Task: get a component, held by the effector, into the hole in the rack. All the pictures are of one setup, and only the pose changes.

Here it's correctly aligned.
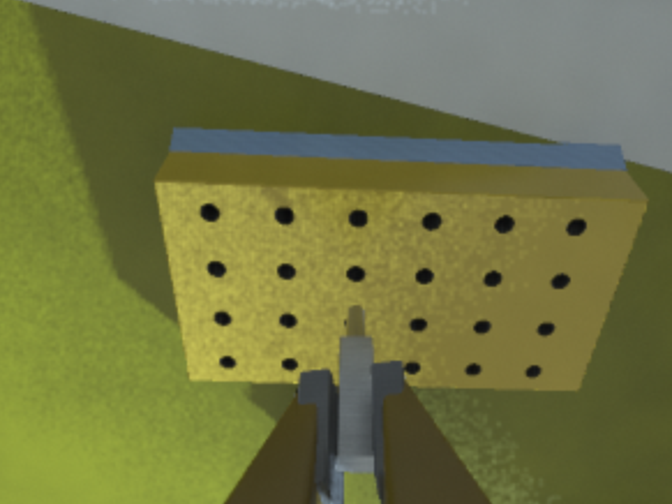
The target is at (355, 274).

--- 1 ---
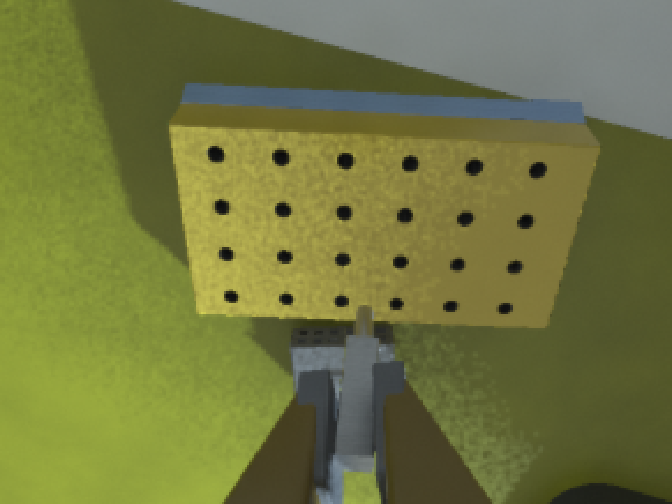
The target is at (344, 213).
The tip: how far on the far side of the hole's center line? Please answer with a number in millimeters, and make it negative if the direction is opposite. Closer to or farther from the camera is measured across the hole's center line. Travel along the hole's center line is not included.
2.2
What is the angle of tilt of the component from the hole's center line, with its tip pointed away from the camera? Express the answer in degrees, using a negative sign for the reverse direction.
0
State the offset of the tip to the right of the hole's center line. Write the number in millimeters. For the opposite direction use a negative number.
6.8
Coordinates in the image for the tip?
(365, 312)
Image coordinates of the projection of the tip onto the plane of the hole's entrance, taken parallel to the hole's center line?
(365, 220)
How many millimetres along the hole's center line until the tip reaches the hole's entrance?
49.4 mm

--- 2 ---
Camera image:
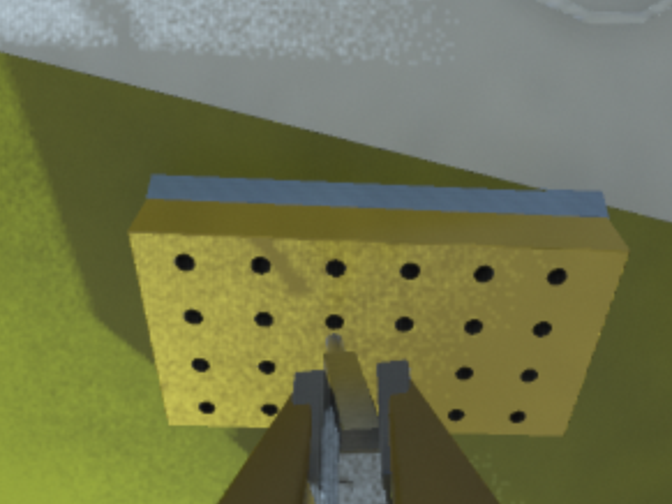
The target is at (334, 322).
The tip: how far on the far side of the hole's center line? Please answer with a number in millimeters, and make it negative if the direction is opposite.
0.0
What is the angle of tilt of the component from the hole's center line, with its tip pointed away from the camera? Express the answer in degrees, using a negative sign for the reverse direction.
16
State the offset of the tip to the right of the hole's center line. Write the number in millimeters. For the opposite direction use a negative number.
0.1
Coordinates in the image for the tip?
(333, 341)
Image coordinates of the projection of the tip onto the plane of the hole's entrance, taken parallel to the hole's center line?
(334, 322)
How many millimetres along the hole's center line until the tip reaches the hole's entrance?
8.5 mm

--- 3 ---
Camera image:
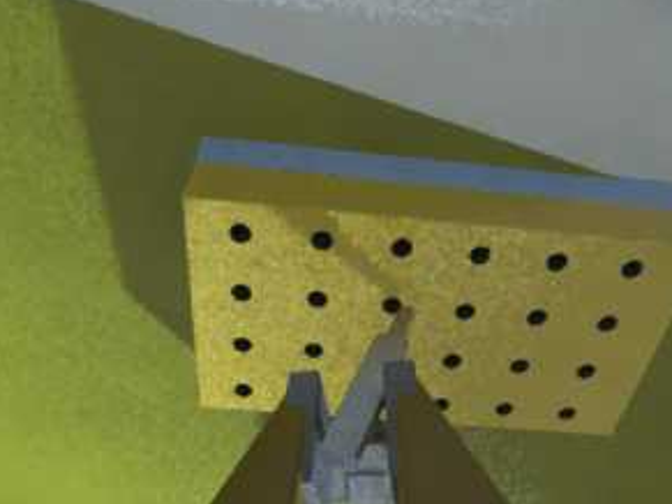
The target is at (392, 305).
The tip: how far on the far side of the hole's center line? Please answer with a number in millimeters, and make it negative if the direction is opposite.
0.0
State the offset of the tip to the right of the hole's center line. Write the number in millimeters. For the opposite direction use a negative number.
3.6
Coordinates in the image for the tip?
(407, 311)
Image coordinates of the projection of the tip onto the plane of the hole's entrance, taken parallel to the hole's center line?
(406, 304)
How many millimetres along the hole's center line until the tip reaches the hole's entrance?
3.4 mm

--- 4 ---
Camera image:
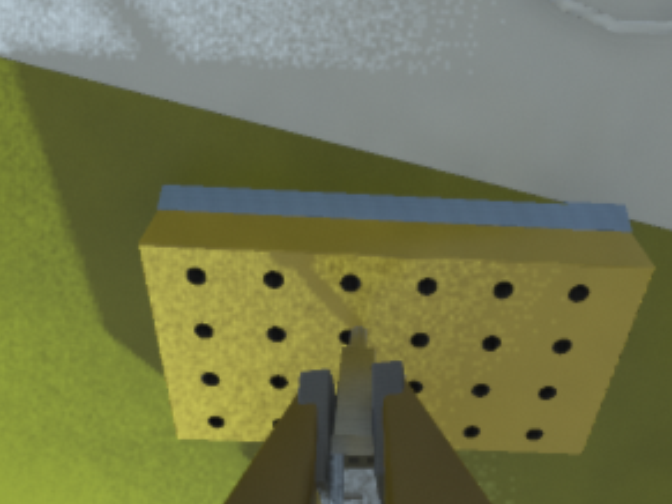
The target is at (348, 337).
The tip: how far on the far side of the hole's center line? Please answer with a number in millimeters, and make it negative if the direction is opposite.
-2.7
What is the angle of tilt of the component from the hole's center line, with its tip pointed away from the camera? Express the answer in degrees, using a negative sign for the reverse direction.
12
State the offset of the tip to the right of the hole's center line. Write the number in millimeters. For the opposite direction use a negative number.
2.8
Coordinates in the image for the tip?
(359, 333)
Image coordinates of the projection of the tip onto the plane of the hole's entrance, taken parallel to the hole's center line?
(359, 329)
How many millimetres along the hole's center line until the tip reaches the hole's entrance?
1.7 mm

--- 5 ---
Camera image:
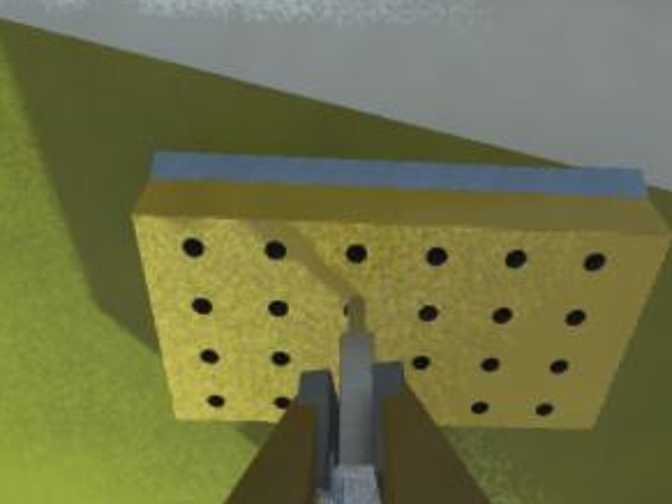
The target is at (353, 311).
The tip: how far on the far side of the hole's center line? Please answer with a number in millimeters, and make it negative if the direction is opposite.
-2.9
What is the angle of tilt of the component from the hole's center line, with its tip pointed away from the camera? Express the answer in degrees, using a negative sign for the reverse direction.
-5
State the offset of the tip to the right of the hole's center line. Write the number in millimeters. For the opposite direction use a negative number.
0.9
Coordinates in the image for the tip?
(357, 302)
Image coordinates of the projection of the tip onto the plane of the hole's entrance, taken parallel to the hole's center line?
(357, 301)
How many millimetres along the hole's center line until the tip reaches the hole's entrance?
0.3 mm

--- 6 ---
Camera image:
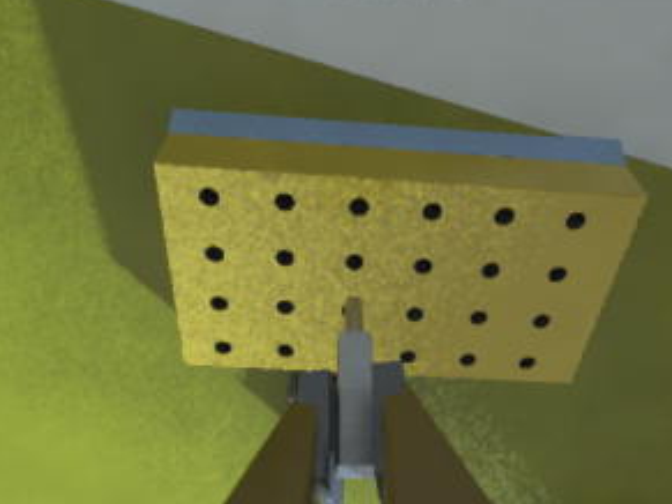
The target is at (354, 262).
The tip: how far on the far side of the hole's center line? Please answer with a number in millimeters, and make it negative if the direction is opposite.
-1.1
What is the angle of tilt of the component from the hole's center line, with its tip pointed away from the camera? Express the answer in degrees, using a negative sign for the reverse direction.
-5
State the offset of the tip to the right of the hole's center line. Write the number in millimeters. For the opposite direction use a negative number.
-0.2
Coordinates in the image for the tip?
(353, 302)
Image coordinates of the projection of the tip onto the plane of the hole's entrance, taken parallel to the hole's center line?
(353, 259)
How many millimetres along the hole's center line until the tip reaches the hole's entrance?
19.9 mm

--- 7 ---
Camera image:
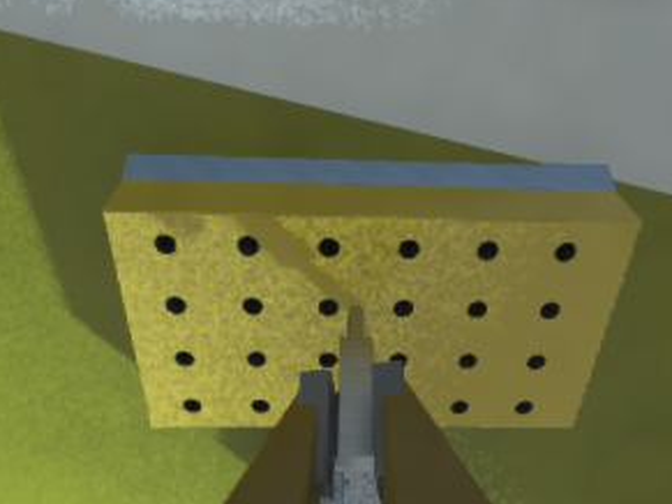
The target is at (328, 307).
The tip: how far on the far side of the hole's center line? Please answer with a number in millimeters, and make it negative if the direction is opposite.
1.1
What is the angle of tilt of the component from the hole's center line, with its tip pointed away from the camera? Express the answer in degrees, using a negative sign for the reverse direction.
-3
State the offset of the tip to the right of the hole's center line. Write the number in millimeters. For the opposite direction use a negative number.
6.9
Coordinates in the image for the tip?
(355, 311)
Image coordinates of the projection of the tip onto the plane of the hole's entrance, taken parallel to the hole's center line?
(355, 310)
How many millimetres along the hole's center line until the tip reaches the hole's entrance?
0.6 mm
